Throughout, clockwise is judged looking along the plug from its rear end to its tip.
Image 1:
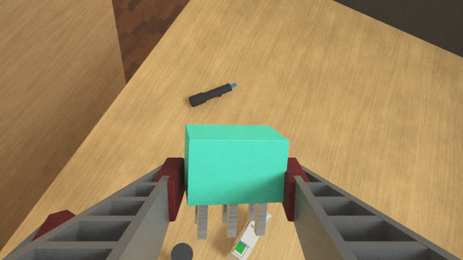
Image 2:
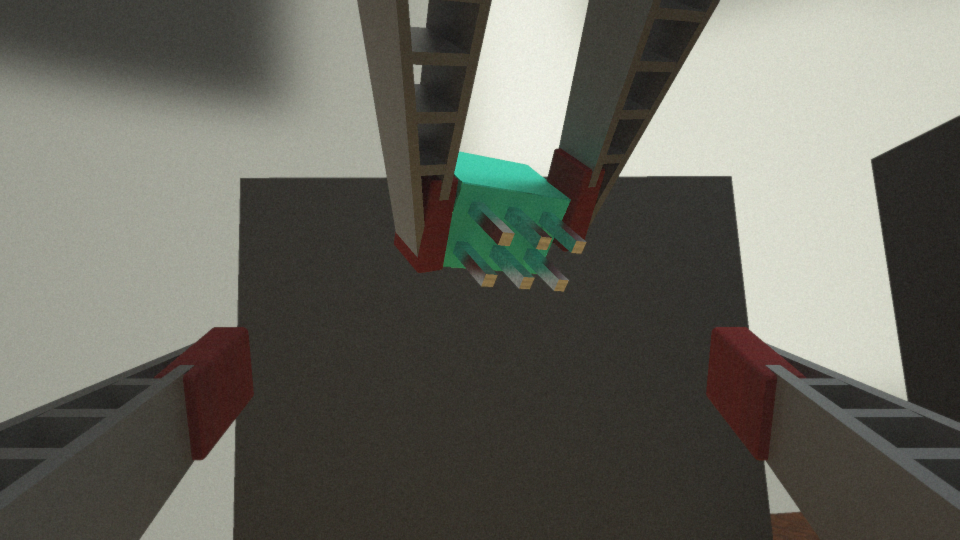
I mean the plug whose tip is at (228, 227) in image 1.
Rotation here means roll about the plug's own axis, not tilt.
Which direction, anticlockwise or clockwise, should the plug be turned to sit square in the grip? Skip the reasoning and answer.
clockwise
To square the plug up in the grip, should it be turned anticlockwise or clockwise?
clockwise
